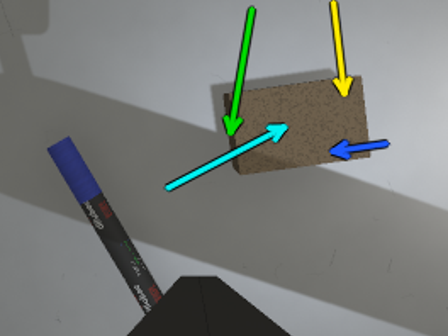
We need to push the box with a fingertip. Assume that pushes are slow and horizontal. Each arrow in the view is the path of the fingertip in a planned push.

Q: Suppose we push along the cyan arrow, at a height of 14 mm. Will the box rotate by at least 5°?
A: No.
